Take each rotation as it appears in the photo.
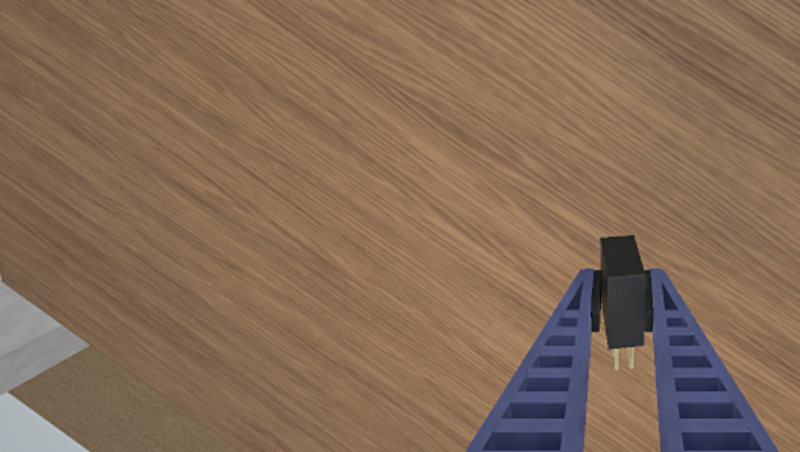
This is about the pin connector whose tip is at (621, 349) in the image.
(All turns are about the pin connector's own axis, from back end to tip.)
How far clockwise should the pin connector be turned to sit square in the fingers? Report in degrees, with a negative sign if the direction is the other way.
+8
